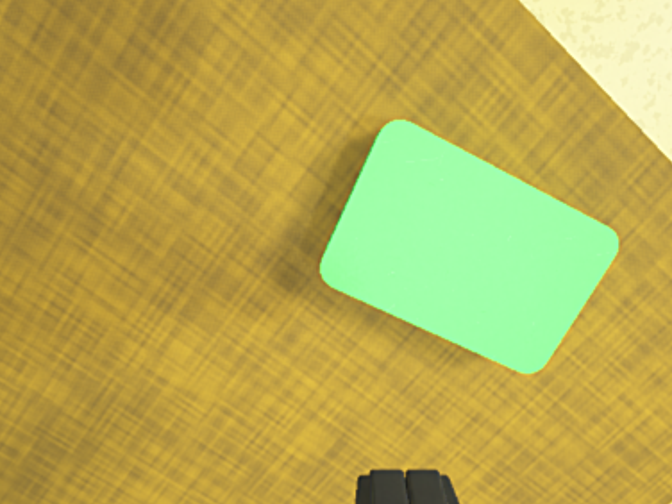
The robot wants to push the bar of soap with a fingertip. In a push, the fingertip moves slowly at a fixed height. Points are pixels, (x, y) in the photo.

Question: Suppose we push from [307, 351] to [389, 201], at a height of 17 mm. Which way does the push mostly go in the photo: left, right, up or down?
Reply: up

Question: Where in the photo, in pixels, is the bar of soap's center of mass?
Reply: [461, 250]

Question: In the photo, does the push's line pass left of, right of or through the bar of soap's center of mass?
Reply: Left of it

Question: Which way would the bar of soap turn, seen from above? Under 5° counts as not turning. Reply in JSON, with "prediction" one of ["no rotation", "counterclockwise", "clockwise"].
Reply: {"prediction": "clockwise"}
